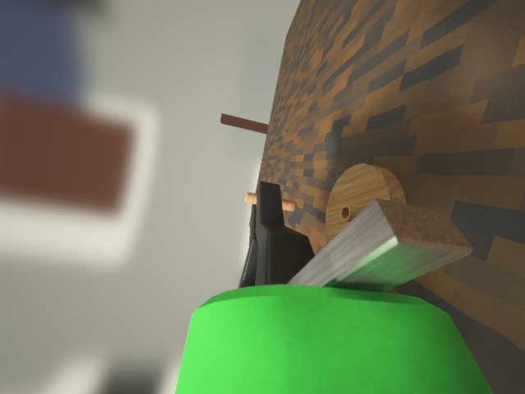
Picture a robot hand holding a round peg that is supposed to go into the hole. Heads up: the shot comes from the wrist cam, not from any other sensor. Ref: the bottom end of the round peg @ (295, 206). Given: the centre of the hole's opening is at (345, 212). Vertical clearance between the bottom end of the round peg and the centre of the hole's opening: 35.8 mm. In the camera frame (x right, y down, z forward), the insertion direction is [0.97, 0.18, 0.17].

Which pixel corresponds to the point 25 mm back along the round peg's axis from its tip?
(252, 198)
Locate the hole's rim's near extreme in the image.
(348, 213)
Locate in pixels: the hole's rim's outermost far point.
(341, 212)
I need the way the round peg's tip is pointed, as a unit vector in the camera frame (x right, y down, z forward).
[0.97, 0.19, 0.13]
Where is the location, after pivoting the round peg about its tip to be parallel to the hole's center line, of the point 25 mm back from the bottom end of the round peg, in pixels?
(252, 198)
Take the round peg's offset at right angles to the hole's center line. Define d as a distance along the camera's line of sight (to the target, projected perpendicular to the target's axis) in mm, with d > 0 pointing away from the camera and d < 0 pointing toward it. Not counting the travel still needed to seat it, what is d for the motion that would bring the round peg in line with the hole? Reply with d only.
7
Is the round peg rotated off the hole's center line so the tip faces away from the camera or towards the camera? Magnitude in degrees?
Towards, 2°
